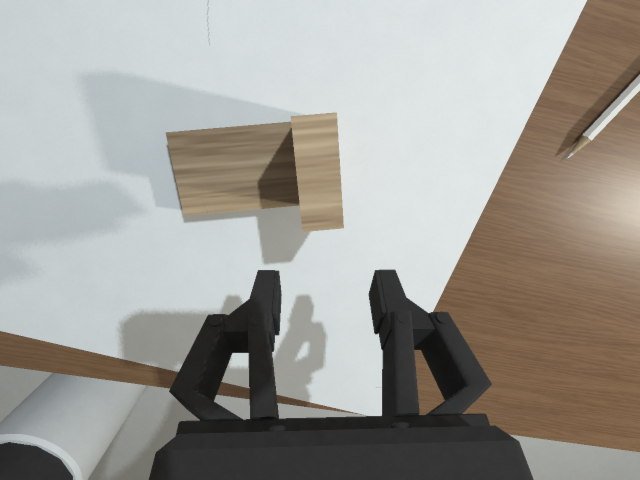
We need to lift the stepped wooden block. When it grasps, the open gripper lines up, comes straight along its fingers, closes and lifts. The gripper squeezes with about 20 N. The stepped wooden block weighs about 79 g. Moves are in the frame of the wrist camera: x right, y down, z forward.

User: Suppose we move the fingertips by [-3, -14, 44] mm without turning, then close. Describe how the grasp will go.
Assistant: The fingers miss it, and close on air.

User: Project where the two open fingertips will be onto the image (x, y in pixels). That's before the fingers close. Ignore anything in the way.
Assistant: [284, 249] and [354, 249]

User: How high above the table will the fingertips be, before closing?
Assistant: 44 mm

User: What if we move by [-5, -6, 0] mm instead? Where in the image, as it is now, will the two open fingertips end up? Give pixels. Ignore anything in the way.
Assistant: [270, 268] and [360, 268]

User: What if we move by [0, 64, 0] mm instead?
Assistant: [280, 424] and [371, 422]

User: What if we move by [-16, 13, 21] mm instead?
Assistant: [254, 303] and [334, 302]

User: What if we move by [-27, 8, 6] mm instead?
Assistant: [223, 298] and [311, 298]

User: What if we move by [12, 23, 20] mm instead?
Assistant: [309, 322] and [389, 322]

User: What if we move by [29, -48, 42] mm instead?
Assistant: [339, 190] and [409, 190]

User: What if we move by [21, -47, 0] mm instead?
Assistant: [327, 178] and [418, 178]

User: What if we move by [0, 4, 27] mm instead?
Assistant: [286, 283] and [363, 283]
